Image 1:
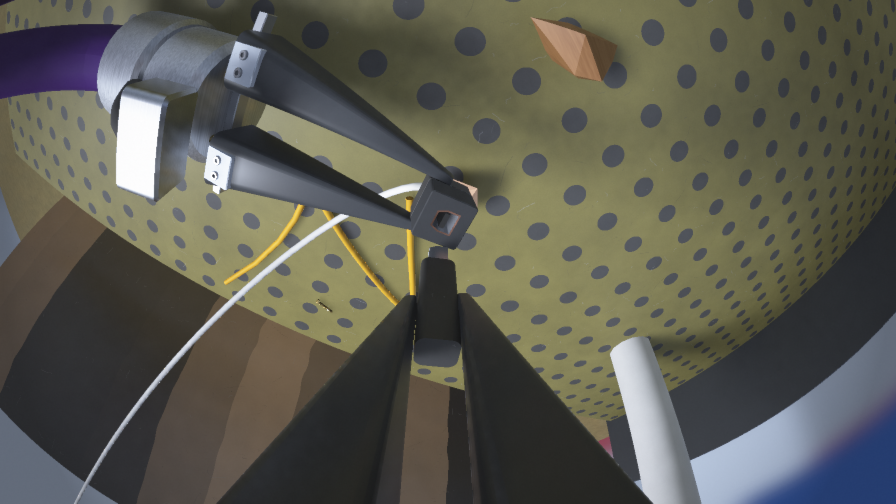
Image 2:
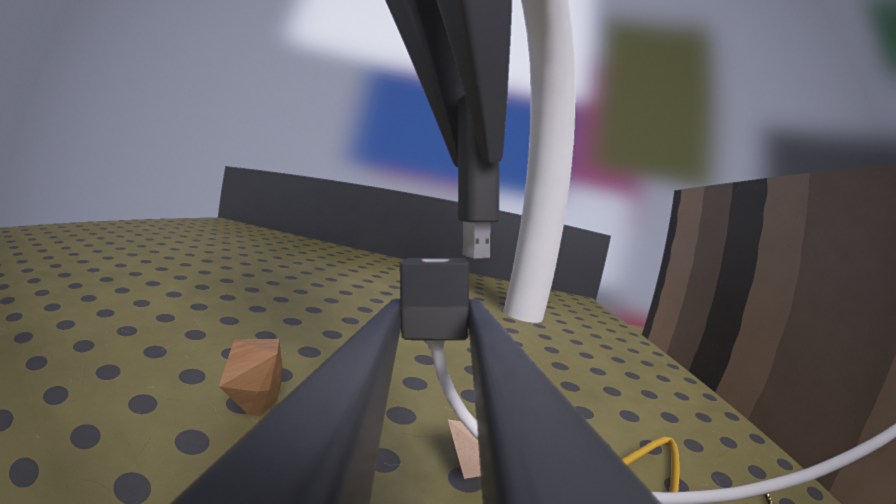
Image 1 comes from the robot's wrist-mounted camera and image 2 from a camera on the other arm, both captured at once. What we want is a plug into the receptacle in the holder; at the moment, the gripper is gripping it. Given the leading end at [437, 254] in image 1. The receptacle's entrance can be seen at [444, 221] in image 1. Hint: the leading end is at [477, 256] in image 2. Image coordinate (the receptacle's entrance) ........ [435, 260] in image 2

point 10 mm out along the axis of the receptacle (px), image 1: [447, 234]
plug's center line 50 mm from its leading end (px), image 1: [436, 343]
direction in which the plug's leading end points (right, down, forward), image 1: [-0.02, -0.50, 0.86]
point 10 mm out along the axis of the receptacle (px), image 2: [435, 229]
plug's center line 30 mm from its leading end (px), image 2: [478, 166]
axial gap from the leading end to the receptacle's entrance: 0.9 mm
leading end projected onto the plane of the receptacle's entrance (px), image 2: [477, 259]
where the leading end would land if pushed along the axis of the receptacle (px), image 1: [437, 252]
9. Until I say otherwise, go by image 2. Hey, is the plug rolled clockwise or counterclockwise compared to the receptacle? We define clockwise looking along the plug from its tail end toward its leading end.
counterclockwise
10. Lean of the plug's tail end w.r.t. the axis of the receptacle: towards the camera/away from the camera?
towards
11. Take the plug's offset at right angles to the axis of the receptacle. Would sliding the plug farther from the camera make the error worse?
Yes
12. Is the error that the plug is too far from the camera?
Yes
